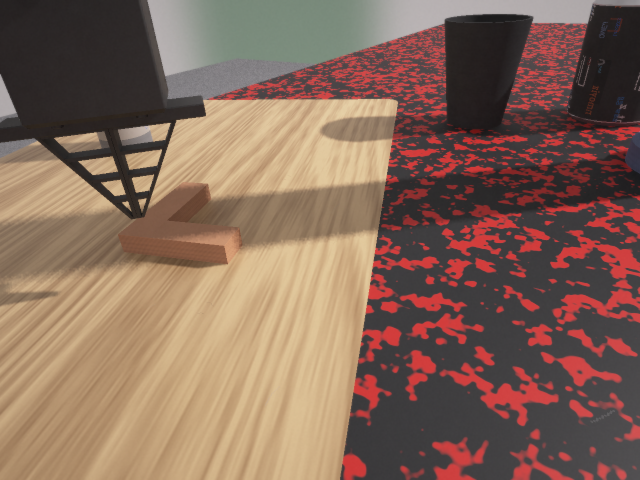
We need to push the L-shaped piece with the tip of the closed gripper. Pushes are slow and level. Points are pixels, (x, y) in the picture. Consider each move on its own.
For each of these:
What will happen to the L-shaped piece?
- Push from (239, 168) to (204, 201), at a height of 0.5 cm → It slides along with almost no turn.
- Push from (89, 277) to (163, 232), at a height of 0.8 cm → It slides along with almost no turn.
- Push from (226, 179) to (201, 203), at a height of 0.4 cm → It slides along with almost no turn.
